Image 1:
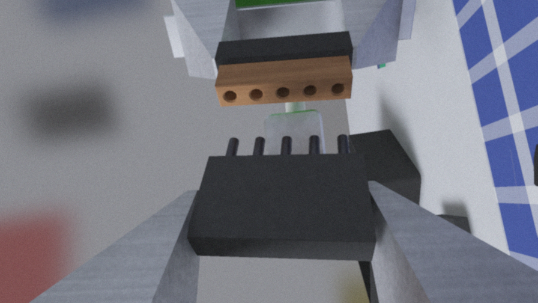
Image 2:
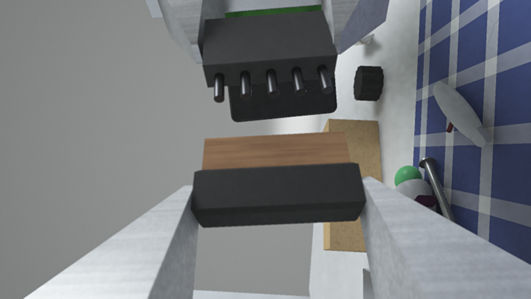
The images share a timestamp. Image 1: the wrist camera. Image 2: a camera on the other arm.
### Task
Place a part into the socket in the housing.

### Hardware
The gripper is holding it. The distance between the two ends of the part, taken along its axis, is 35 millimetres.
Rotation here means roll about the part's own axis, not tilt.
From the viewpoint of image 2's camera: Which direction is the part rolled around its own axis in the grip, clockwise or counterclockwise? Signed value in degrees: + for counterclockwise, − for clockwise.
-4

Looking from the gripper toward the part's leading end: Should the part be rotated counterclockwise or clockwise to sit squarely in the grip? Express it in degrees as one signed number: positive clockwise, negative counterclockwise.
4

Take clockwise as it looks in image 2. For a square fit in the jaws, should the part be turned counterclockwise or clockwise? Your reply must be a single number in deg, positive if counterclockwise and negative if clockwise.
4
